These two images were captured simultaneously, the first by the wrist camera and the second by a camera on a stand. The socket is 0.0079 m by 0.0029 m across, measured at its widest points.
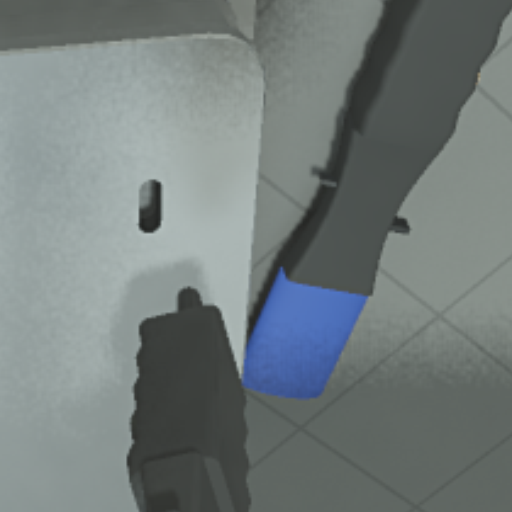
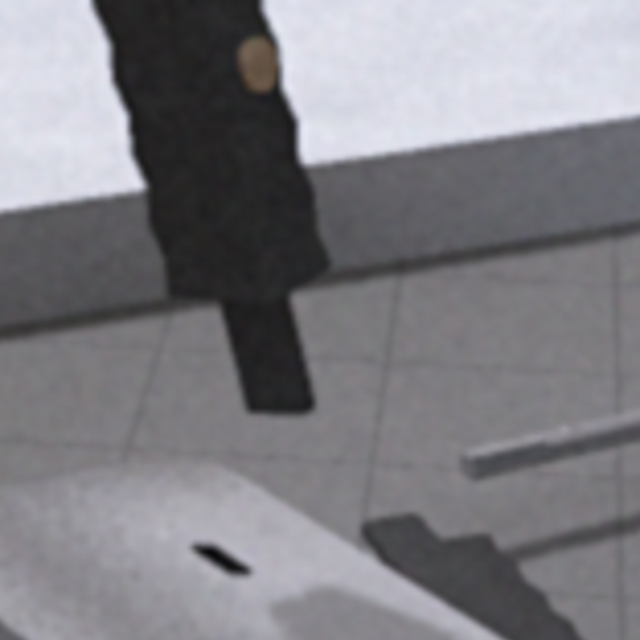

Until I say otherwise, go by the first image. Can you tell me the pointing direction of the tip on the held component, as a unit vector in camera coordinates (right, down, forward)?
[0.05, -0.45, 0.89]

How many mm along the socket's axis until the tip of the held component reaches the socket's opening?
16.6 mm

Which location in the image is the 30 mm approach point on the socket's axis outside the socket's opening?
[211, 358]

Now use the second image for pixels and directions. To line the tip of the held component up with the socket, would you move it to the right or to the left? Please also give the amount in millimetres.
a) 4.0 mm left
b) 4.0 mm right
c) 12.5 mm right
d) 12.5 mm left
a

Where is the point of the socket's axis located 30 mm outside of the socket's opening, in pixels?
[253, 258]

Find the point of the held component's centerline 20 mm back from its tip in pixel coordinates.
[230, 205]

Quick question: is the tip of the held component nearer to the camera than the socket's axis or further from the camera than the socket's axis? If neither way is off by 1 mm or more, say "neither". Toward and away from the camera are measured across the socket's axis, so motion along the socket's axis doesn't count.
Nearer

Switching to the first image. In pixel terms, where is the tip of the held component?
[194, 314]

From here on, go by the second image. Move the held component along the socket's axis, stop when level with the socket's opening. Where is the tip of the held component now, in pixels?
[263, 574]

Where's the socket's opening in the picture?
[221, 559]

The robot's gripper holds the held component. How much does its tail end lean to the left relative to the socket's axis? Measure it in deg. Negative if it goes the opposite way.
19

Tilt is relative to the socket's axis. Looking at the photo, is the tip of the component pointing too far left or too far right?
It's pointing too far right.

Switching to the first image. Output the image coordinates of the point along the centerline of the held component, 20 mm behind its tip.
[192, 397]

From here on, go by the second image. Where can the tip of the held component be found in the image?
[281, 409]

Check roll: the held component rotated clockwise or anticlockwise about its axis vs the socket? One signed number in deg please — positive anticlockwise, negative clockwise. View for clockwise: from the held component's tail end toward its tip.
16

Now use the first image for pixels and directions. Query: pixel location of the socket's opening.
[150, 206]

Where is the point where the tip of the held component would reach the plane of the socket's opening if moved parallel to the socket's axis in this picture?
[162, 234]

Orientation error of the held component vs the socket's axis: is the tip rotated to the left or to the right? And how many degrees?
10° right

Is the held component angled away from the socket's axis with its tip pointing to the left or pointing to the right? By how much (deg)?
10° right

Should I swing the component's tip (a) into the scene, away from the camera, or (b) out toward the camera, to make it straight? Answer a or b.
b

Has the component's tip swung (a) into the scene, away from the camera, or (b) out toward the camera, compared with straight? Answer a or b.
a
